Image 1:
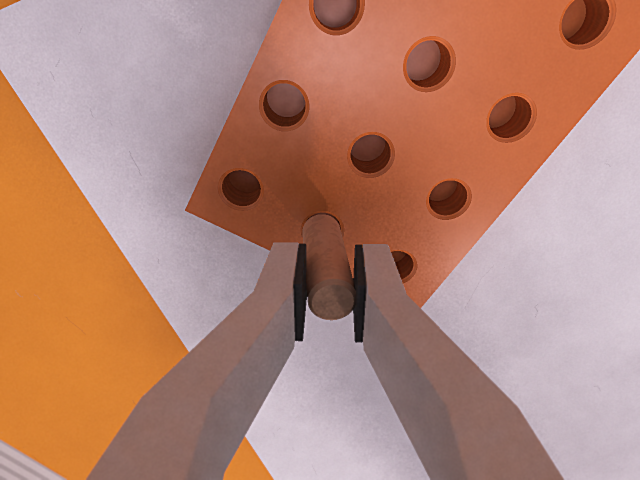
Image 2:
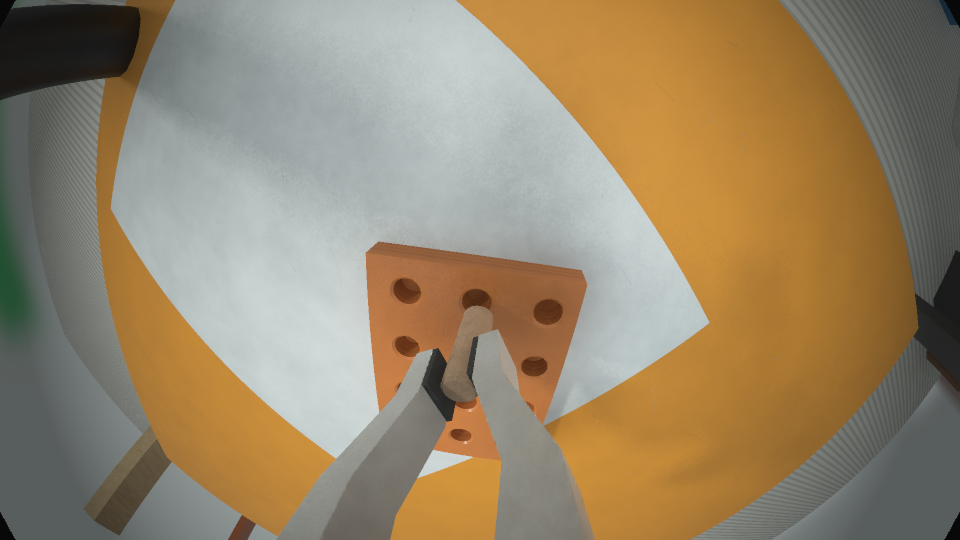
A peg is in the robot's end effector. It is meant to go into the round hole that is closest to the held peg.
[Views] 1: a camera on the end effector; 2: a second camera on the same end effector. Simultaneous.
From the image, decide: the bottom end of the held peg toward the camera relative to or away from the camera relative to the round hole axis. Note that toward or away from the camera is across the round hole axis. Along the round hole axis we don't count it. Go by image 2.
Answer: away

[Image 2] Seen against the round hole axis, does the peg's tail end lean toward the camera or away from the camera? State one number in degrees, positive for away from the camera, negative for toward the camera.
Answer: 4

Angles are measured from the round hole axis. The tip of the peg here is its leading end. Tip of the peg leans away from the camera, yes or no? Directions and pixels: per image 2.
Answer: No

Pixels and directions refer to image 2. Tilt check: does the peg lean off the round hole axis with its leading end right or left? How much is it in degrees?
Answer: right, 2°

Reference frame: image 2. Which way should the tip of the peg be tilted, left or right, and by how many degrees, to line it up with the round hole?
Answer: Left, 2 degrees

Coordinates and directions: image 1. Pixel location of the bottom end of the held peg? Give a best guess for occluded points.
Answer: (321, 230)

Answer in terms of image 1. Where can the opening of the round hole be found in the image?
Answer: (322, 230)

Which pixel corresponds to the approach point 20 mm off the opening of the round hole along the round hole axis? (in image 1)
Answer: (323, 260)

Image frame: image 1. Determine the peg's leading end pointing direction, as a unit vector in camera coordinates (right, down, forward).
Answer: [-0.07, -0.45, 0.89]

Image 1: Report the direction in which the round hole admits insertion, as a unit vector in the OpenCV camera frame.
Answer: [-0.01, -0.49, 0.87]

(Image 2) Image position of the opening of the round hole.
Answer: (476, 303)

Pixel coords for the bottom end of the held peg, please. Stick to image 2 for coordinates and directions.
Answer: (478, 316)

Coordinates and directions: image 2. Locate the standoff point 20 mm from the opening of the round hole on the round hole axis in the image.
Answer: (470, 329)

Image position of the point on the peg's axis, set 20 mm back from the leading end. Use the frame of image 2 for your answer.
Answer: (470, 347)

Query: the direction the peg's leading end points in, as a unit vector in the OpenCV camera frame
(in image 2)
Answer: [0.15, -0.46, 0.88]

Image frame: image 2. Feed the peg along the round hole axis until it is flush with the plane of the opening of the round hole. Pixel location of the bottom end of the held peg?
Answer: (480, 309)

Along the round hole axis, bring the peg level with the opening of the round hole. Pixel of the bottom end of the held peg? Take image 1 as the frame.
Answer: (321, 222)
